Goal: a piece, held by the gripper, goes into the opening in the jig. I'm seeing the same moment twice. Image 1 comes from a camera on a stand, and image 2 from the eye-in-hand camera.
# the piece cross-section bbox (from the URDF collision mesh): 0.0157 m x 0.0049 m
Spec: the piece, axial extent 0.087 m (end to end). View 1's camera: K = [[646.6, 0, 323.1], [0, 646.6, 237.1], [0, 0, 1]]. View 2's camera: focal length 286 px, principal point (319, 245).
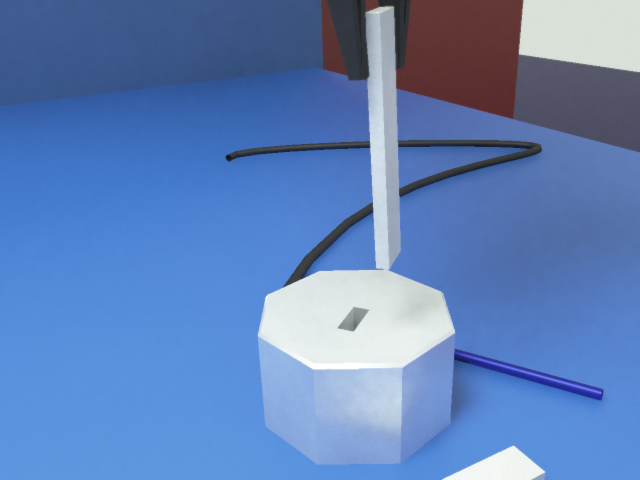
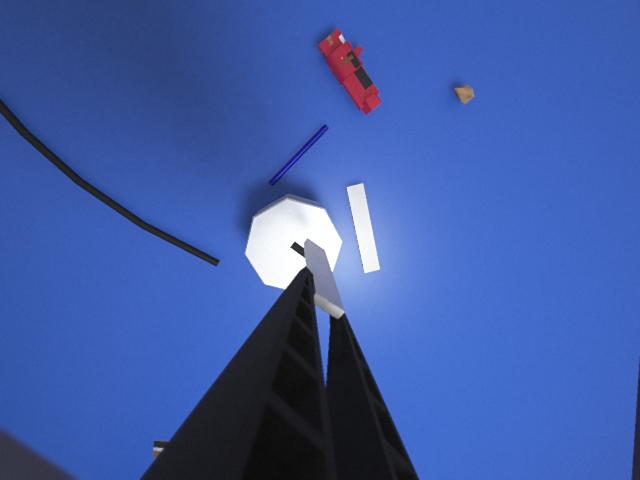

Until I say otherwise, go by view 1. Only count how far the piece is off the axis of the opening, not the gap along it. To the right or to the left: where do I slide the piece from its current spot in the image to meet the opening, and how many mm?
To the left, 13.4 mm
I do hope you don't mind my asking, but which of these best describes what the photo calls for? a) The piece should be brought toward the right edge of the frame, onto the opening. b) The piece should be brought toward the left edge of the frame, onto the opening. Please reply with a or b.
b
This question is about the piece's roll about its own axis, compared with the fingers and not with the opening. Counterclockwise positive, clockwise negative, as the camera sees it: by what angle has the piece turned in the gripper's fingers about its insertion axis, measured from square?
14°
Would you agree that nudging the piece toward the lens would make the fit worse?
Yes
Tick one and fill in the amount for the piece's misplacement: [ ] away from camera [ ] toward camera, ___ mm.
Toward camera, 5.4 mm
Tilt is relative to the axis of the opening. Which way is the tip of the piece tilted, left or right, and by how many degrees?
Right, 2 degrees
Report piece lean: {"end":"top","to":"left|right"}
{"end":"top","to":"left"}
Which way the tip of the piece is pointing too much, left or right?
It points too much to the right.
